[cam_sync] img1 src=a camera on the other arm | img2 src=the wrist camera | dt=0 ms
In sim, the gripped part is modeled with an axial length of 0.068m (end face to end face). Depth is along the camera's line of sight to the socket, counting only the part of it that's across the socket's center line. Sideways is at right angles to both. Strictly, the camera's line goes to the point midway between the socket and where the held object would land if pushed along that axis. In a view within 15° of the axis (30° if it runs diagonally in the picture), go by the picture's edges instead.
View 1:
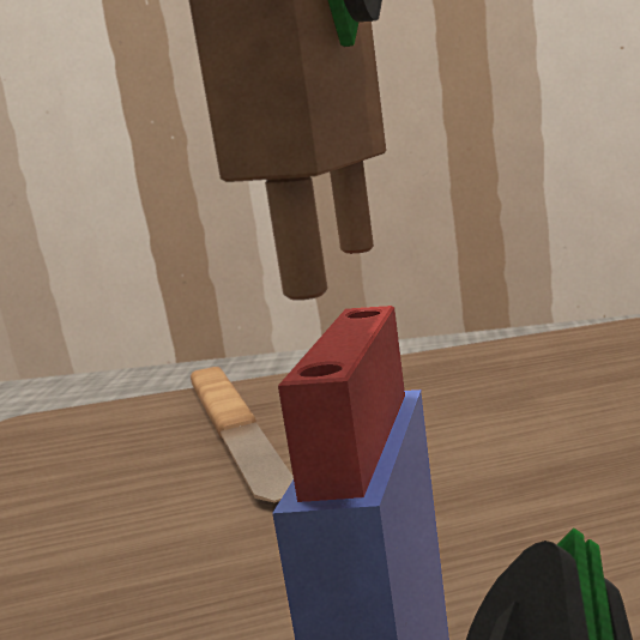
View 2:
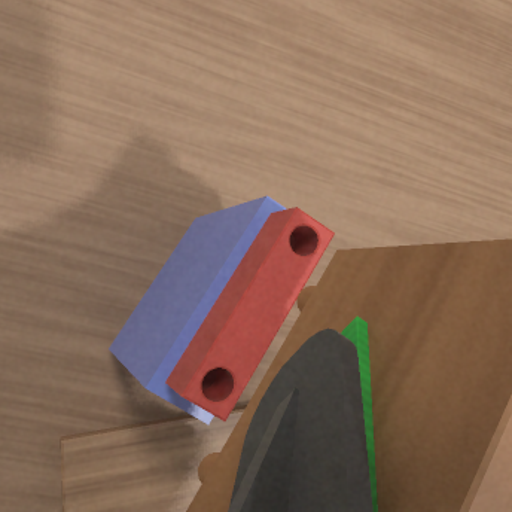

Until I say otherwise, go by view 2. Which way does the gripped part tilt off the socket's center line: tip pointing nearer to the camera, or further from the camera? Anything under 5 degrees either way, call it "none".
none
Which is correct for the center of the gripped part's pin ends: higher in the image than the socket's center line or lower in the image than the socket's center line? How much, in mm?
lower, 11 mm
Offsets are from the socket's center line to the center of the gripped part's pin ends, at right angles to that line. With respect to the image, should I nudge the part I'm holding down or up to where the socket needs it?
up
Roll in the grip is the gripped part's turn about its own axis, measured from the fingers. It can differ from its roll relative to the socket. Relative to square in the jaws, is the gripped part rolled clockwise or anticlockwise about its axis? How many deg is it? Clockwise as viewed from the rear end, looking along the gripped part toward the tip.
anticlockwise, 1 degree
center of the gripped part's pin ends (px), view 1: (335, 270)
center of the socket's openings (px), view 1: (344, 337)
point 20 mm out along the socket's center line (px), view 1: (326, 202)
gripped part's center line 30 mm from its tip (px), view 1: (301, 27)
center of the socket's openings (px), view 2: (263, 310)
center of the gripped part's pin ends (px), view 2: (264, 381)
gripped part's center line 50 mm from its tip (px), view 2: (412, 454)
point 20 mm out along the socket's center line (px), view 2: (300, 316)
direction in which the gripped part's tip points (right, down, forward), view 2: [-0.40, 0.16, 0.90]
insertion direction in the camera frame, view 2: [-0.40, 0.16, 0.90]
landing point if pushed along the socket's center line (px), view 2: (244, 371)
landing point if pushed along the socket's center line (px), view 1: (347, 358)
